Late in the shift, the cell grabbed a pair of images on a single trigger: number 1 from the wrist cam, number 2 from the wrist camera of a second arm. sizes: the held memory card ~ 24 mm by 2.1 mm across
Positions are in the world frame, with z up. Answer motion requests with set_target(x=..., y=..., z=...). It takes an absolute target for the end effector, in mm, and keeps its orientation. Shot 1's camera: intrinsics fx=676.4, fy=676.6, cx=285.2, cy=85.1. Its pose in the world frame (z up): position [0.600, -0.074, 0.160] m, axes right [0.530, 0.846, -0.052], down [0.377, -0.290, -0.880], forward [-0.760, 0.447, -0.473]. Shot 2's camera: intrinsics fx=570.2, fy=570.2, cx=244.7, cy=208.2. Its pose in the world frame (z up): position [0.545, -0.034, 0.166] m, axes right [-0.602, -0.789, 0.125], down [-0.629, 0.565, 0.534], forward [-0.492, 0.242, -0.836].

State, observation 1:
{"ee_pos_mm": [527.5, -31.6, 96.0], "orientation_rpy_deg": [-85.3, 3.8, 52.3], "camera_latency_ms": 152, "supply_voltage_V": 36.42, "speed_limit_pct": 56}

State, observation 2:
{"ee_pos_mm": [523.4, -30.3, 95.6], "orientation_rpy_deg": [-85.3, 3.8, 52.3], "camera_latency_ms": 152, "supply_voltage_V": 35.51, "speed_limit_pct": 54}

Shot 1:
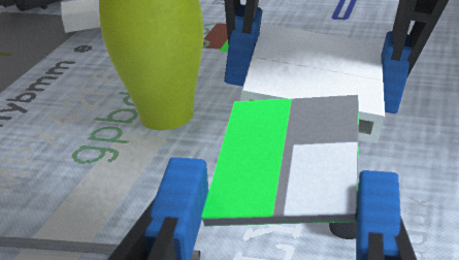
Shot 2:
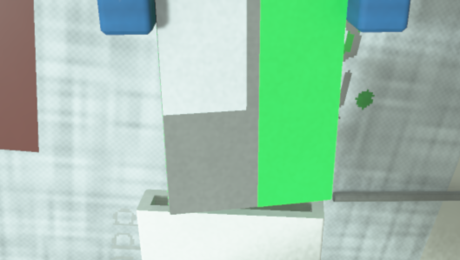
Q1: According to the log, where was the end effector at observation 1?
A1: [527.5, -31.6, 96.0]
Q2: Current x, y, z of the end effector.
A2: [523.4, -30.3, 95.6]
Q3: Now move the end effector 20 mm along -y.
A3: set_target(x=523.4, y=-50.3, z=95.6)
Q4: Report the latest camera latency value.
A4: 152 ms
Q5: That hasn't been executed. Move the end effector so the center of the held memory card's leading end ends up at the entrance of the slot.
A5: set_target(x=522.8, y=-26.7, z=90.6)
